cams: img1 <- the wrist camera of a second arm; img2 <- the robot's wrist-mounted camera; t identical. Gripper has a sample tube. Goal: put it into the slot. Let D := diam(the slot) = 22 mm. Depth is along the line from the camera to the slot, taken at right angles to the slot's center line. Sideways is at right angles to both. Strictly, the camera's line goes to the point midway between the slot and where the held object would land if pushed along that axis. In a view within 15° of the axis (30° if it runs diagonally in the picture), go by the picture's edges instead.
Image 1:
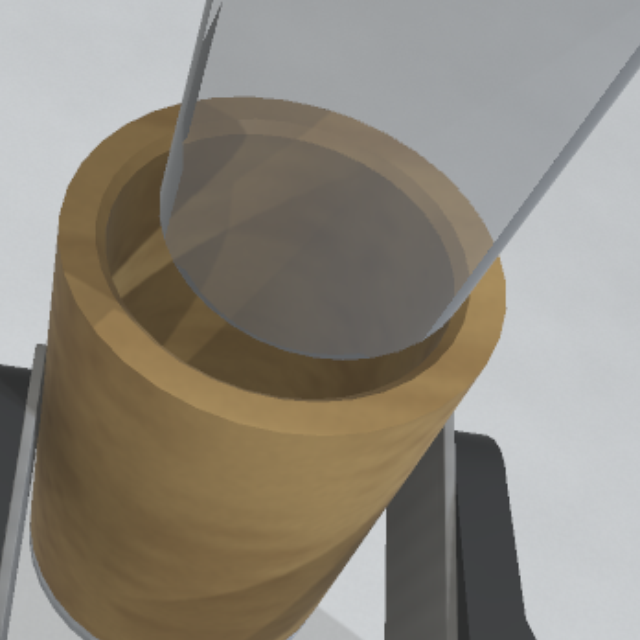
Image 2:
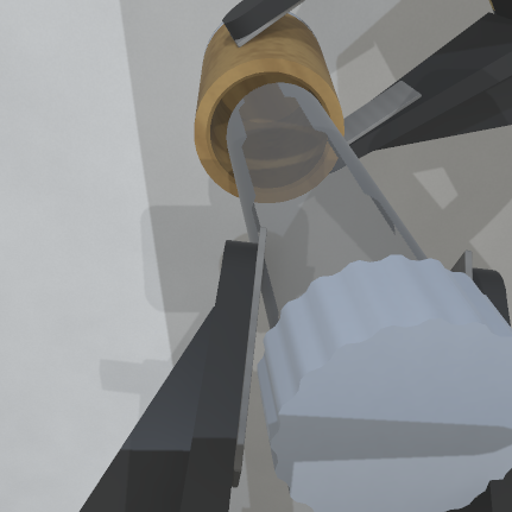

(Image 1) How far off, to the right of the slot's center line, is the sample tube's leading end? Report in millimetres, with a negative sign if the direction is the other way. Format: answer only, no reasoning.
1.3
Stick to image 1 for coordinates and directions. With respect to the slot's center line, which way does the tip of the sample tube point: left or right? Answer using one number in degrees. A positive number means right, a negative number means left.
-2
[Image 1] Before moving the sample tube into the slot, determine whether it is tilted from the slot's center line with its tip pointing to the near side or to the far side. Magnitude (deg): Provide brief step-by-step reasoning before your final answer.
Tip at [313, 231]
10 mm back along its center line: [375, 100]
If it were straight, that would be at [372, 83]
The difference has a component of 14.1 px to the near side
At about 12.77 px/mm, that's 14.1 / 12.77 = 1.1 mm
Its rear end leans asin(1.1 / 10) = 6° that way, so its tip points to the far side
Answer: Far side, 6°
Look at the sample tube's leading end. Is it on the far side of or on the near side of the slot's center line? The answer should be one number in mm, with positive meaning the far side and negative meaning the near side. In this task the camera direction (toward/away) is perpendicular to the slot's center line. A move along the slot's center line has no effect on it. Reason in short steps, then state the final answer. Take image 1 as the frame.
Image 1: tip at [313, 231], slot at [283, 247]
Image 2: tip at [277, 133], slot at [269, 135]
Let g be the gap along the axis, d the offset away from image 1's camera, and s the offset to the right in image 1
s ≈ 1.3 mm
In image 1 it looks 1.3 mm out along the axis: 0.73 g + 0.68 d - 0.01 s = 1.3
In image 2 it looks 1.4 mm across the axis (right is positive): -0.98 d - 0.2 s = 1.4
Solving: g = 3.4 mm, d = -1.7 mm
Answer: -1.7
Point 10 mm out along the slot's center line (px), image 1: [333, 112]
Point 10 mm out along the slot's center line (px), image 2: [271, 158]
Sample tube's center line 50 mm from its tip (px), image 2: [337, 270]
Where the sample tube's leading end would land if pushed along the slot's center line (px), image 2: [276, 126]
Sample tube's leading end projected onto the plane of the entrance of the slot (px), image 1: [297, 273]
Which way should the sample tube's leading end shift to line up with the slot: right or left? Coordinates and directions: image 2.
Left
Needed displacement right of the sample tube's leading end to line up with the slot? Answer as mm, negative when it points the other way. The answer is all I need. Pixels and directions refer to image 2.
-1.4
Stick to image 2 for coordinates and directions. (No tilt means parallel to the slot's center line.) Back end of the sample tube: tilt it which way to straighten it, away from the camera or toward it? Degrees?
Away from the camera, 4°
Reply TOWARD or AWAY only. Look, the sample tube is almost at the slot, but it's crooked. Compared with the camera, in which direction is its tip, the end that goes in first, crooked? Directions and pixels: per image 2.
AWAY
